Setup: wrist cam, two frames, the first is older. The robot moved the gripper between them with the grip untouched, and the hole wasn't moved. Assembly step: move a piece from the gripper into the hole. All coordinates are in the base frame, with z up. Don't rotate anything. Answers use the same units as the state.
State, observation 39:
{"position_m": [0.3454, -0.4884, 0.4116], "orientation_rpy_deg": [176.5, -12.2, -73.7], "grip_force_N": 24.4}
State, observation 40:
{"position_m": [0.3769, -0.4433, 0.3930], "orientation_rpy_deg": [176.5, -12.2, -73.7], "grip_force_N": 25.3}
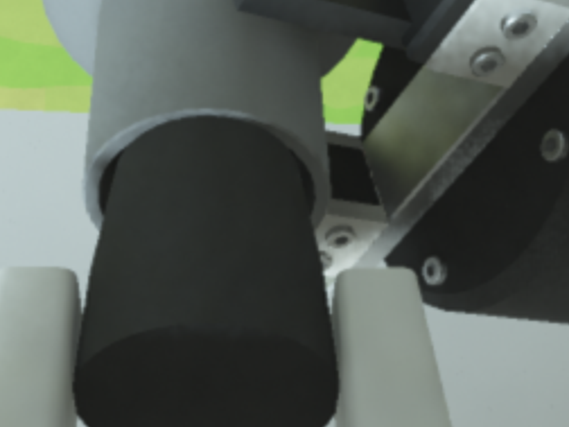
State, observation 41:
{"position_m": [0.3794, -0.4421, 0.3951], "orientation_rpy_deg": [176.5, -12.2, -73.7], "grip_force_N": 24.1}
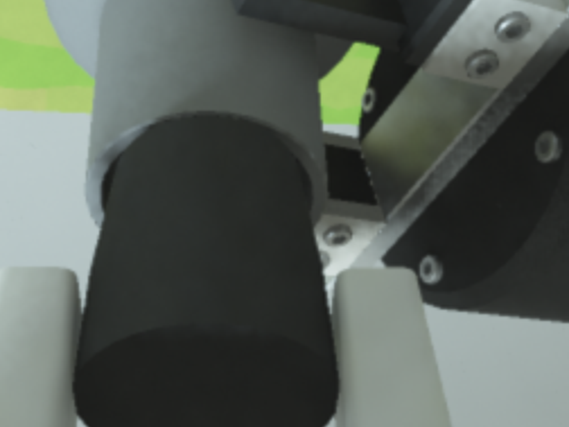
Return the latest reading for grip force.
24.1 N

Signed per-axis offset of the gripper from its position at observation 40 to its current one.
[0.0025, 0.0012, 0.0021]
